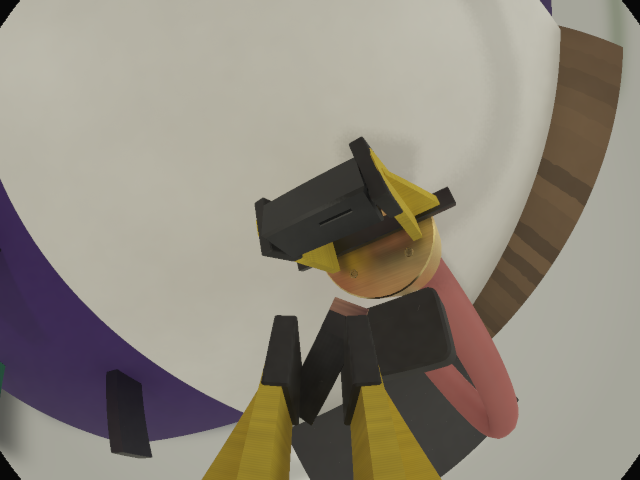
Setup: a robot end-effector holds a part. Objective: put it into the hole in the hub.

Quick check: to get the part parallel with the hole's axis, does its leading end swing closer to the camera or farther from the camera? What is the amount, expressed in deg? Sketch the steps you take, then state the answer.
If it were straight, the part would be seen about 70° from end-on
It's seen about 84° from end-on
Its rear end leans 84 - 70 = 14° farther from the camera, so its leading end points closer to the camera
Answer: farther, 14 deg

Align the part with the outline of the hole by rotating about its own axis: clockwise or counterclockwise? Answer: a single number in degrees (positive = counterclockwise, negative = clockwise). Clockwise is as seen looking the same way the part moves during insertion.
+2

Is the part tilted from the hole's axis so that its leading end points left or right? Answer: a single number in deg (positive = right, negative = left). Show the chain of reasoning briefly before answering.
Leading end at (351, 303)
30 mm back along its center line: (305, 397)
If it were straight, that would be at (367, 412)
The difference has a component of 62.6 px left
At about 3.88 px/mm, that's 62.6 / 3.88 = 16.1 mm
Its rear end leans asin(16.1 / 30) = 32° that way, so its leading end points right
Answer: +32

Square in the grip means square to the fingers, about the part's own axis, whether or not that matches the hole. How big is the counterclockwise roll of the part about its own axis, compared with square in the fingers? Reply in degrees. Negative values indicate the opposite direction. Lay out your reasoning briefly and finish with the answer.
Across its leading end, its midline runs from (335, 297) to (368, 309)
Square in the fingers, that would run from (333, 294) to (369, 310)
So it's rolled about 32° counterclockwise
Answer: +32

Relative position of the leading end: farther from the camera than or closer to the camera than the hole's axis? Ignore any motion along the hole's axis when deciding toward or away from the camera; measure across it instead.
farther

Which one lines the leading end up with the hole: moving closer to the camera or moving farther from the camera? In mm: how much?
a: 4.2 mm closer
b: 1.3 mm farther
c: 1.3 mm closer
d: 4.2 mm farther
a

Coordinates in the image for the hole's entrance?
(334, 217)

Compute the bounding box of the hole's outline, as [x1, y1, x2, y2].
[318, 209, 351, 225]

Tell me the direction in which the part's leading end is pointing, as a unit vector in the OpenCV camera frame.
[0.42, -0.86, 0.29]

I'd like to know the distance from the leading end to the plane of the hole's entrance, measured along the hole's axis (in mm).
27.8 mm

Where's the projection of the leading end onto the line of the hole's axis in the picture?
(348, 298)

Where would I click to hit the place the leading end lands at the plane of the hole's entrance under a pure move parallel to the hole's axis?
(338, 225)
